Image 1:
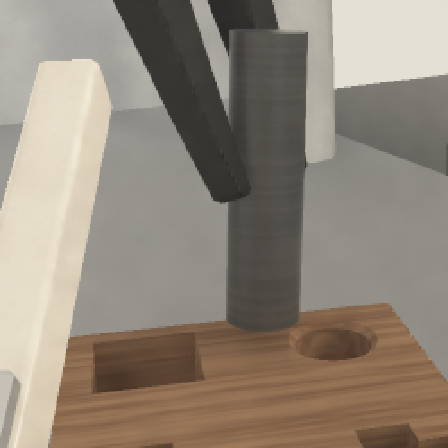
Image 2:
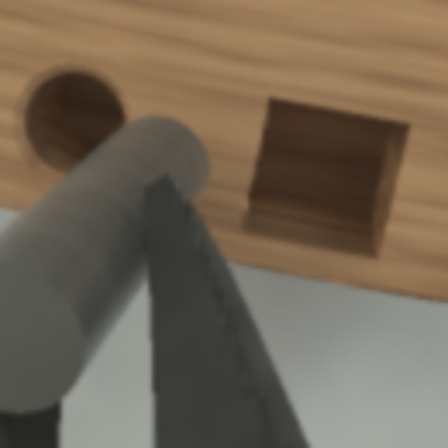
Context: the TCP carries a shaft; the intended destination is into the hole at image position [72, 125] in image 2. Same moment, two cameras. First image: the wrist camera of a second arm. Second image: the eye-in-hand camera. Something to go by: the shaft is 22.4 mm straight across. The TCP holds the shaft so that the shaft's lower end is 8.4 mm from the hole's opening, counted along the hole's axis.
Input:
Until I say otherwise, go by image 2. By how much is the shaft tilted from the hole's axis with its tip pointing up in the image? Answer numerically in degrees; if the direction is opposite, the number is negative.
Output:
3

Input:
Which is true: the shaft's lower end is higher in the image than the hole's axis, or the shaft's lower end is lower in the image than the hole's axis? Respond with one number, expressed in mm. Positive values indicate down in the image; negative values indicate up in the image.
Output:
6.6

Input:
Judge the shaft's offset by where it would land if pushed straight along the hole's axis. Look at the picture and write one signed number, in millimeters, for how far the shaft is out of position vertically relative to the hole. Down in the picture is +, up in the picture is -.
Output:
+6.6 mm

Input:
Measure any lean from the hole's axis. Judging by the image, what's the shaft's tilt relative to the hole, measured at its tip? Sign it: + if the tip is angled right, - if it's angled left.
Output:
4°

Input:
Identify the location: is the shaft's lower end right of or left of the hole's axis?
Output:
right

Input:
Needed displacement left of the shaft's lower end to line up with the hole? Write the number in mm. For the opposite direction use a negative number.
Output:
20.1
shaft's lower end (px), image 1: (262, 317)
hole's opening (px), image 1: (333, 339)
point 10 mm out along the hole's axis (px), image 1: (332, 308)
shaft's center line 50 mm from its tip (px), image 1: (266, 153)
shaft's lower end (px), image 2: (156, 167)
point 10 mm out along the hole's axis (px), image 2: (61, 134)
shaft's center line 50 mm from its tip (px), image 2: (84, 248)
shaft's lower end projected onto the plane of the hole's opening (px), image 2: (163, 159)
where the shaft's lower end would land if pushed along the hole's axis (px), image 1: (263, 343)
